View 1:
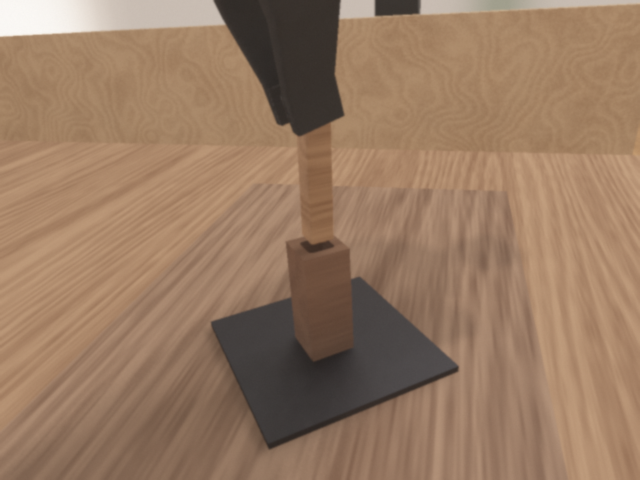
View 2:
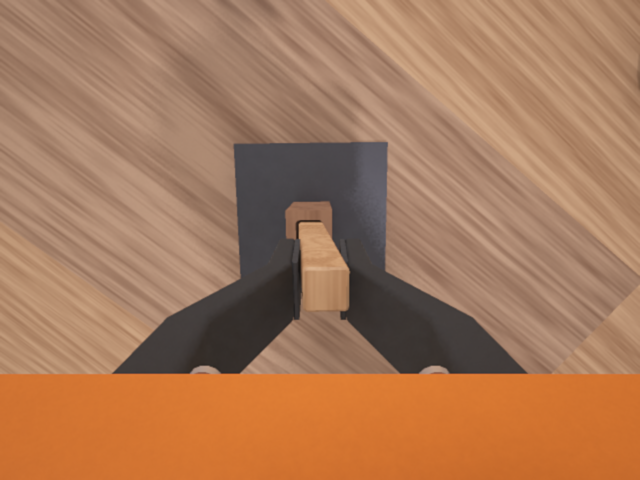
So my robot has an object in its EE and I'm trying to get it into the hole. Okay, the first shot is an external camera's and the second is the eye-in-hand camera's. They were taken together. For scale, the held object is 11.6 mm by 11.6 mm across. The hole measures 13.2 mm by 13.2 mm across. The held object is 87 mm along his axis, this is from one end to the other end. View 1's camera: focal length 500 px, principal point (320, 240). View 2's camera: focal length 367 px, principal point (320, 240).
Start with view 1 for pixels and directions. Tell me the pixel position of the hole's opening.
(316, 244)

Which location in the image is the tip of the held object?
(317, 237)

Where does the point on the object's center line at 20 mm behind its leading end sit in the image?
(316, 198)

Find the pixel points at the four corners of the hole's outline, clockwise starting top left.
(298, 242), (323, 236), (335, 246), (309, 254)

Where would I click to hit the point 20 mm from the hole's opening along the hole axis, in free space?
(314, 205)

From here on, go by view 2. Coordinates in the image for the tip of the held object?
(311, 234)

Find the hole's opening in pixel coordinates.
(309, 233)

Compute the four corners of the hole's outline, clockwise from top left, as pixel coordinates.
(295, 220), (322, 219), (322, 246), (296, 246)

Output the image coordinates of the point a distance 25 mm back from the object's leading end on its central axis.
(313, 243)

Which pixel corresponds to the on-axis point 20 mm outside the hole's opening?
(307, 240)

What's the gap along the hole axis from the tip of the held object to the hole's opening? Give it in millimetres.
4.3 mm

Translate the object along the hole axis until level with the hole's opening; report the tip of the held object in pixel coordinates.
(311, 232)

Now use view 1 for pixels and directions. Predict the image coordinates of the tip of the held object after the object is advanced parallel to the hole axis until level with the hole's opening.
(318, 245)

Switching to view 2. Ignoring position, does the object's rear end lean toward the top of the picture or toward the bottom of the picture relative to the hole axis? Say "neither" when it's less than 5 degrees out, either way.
neither

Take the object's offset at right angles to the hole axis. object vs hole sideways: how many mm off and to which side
1.1 mm, right

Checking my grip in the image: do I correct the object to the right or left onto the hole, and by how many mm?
Left, 1.1 mm

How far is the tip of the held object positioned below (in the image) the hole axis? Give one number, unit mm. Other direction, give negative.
-0.3

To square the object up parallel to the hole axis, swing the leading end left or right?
Right

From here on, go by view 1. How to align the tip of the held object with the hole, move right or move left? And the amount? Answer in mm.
0.7 mm left

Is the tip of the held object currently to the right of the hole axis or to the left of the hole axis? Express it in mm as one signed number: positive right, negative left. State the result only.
0.7

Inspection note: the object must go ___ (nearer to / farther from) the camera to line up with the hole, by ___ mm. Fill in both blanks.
Farther from, 0.9 mm
